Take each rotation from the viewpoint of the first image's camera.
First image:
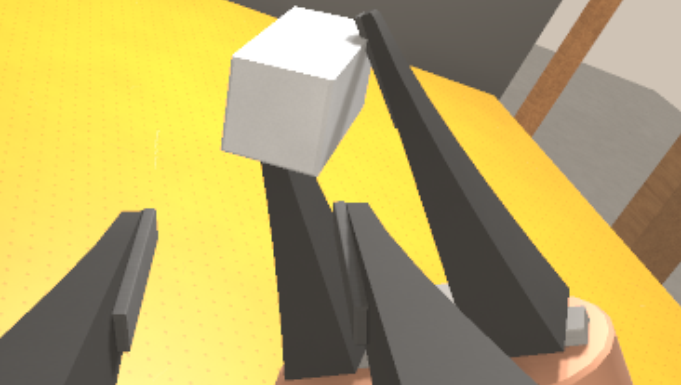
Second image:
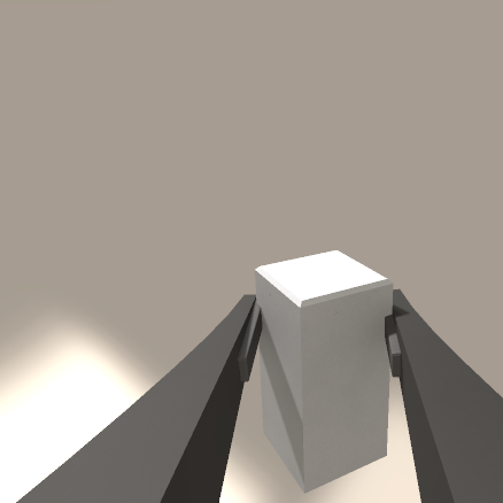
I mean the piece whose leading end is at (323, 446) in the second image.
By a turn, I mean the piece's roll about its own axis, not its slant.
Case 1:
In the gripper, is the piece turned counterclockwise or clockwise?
Clockwise
